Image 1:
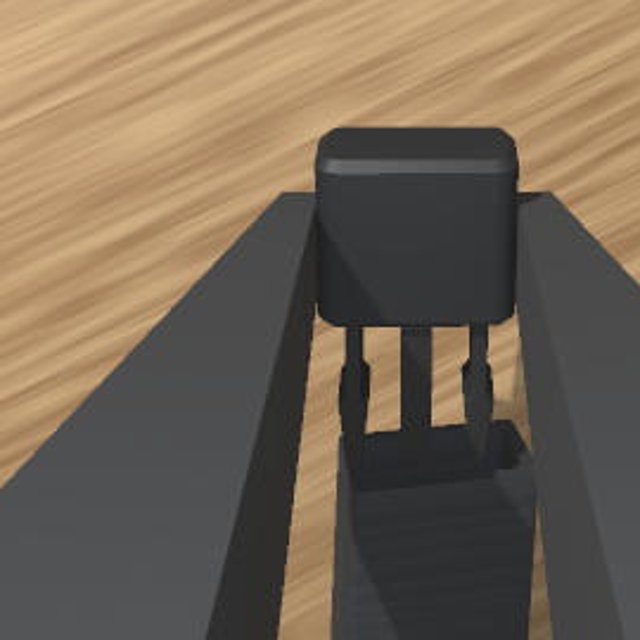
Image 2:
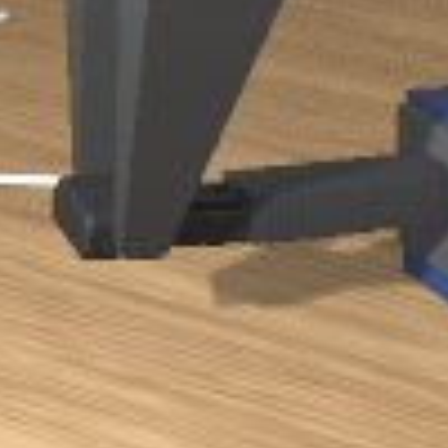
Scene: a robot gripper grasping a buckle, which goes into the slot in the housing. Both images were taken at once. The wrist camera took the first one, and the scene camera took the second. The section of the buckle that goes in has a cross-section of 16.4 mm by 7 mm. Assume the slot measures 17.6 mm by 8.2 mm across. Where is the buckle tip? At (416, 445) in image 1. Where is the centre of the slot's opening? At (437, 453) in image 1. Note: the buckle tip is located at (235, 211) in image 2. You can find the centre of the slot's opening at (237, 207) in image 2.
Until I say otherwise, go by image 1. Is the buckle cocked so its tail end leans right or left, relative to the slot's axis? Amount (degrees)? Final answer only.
2° left
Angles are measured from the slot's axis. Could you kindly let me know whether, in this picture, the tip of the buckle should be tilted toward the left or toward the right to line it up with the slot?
The tip should be tilted toward the left.
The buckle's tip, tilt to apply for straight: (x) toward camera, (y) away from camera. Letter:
x
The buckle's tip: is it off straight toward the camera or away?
Away, by 6°.
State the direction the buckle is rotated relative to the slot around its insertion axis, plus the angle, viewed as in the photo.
clockwise, 13°
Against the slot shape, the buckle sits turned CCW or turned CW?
CW
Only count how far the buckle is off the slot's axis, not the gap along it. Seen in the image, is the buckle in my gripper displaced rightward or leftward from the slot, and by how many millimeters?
Leftward, 2.4 mm
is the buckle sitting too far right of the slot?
no
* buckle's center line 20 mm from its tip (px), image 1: (416, 279)
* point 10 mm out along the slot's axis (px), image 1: (442, 368)
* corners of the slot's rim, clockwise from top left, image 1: (351, 440), (503, 425), (525, 467), (364, 484)
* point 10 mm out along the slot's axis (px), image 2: (190, 212)
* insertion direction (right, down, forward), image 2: [0.88, -0.05, 0.47]
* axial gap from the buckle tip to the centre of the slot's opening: 1.2 mm
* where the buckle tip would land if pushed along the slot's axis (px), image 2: (241, 211)
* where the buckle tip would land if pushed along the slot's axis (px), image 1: (415, 455)
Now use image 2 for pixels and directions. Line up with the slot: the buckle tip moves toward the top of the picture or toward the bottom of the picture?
up
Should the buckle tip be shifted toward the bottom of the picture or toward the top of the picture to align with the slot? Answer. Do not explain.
up
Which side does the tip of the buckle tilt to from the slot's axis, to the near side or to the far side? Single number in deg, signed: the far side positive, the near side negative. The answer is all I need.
5
